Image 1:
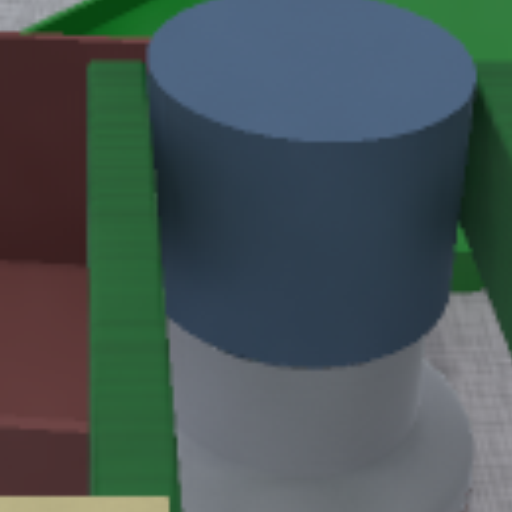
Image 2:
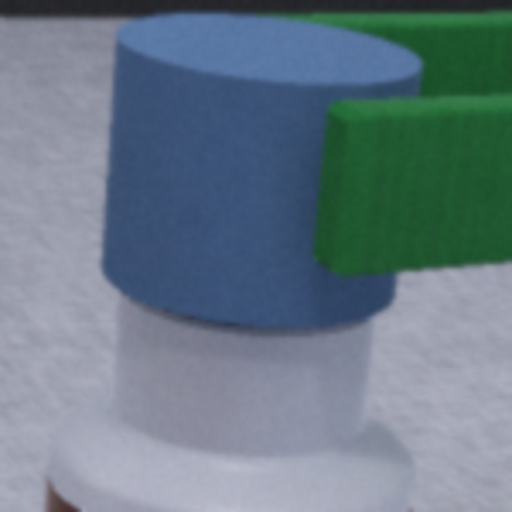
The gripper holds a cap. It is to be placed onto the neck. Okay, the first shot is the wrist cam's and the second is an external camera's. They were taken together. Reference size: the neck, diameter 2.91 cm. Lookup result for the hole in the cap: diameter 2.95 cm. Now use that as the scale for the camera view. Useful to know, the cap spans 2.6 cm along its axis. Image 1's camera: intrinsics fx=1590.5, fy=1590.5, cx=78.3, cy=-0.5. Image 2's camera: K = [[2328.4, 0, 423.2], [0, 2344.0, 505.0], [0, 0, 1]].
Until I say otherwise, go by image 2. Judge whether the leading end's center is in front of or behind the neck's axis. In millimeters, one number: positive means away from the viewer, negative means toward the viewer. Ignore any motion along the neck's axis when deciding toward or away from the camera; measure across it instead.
-0.1

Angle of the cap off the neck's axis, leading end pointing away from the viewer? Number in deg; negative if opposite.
0.0
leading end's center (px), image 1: (294, 272)
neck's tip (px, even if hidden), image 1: (294, 280)
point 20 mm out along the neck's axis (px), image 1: (306, 120)
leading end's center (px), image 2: (249, 280)
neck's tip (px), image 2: (249, 289)
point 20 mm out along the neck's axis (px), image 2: (264, 112)
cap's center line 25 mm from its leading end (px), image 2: (269, 58)
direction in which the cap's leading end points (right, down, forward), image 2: [-0.11, 0.92, 0.38]
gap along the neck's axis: 1.0 mm
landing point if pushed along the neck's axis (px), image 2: (248, 289)
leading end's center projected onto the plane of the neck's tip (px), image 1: (294, 279)

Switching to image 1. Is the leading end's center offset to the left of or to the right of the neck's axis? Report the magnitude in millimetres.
left, 0.1 mm

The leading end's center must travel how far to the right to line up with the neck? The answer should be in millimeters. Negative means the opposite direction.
0.1
